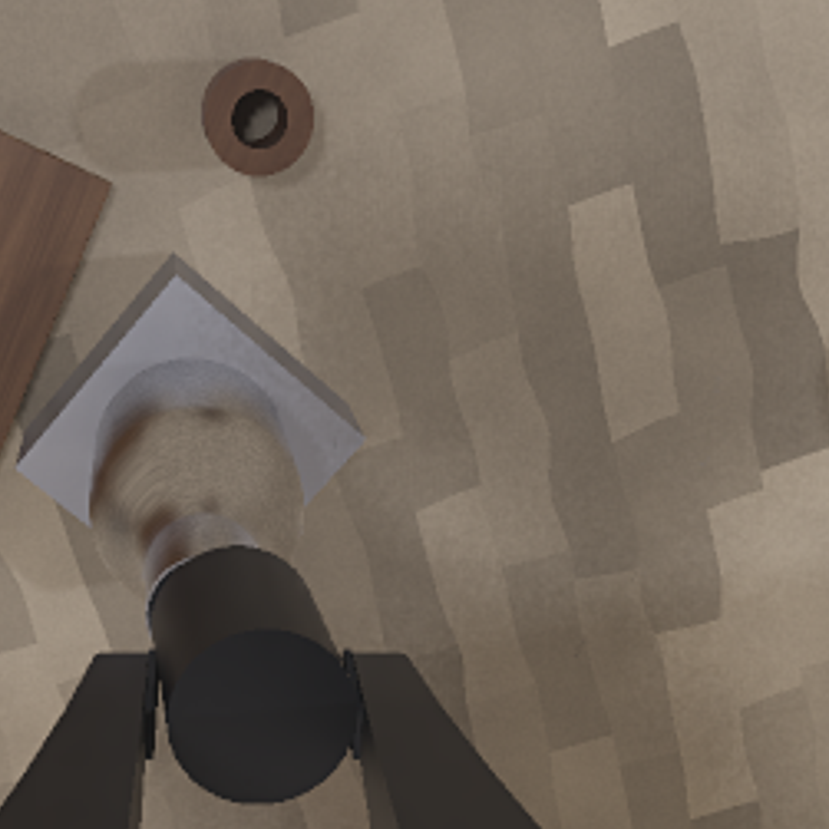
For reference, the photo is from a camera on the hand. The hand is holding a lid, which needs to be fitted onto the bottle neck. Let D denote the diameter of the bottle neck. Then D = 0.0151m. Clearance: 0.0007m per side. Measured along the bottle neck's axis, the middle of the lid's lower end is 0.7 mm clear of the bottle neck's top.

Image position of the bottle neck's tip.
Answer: (208, 615)

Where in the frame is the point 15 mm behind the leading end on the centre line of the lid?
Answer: (248, 672)

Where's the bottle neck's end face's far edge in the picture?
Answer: (216, 673)

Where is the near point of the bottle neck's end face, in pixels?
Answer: (200, 555)

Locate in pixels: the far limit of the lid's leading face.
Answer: (243, 698)

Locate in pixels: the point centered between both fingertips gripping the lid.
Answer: (250, 671)

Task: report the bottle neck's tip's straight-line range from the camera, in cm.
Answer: 18.4 cm

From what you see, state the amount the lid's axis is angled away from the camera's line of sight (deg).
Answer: 22°

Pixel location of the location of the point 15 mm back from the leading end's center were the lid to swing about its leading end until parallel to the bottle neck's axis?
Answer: (241, 674)

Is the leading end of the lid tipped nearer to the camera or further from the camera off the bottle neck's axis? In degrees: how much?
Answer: 0°

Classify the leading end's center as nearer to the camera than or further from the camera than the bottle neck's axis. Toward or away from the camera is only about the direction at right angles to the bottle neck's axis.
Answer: Further

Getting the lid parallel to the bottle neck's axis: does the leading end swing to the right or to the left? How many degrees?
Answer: Right, 3°

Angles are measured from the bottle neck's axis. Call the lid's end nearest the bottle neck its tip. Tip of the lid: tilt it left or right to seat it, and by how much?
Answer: Right by 3°

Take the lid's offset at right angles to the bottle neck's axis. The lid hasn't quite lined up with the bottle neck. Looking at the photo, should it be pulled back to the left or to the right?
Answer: It should be pulled back to the left.

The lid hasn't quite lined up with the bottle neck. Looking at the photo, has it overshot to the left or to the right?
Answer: It has overshot to the right.

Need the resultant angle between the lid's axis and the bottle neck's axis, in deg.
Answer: 3°
